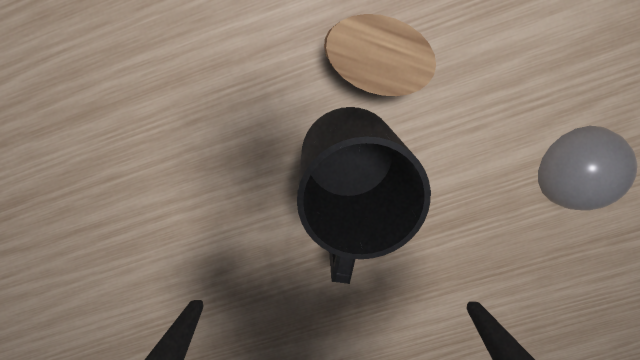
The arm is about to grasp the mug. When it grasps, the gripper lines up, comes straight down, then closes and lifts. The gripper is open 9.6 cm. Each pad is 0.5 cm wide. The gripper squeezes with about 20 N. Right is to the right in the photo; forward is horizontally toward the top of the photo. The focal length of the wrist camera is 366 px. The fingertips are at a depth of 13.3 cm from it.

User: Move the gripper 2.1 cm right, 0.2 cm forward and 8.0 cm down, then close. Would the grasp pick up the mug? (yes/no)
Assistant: yes

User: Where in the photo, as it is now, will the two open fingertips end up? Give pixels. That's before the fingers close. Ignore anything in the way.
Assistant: (279, 204) and (448, 206)

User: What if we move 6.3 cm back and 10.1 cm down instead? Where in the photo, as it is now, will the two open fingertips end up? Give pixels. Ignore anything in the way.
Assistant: (255, 279) and (396, 280)

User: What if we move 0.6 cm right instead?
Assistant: (219, 304) and (482, 305)

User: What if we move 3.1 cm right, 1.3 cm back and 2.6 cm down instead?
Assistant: (294, 288) and (509, 289)
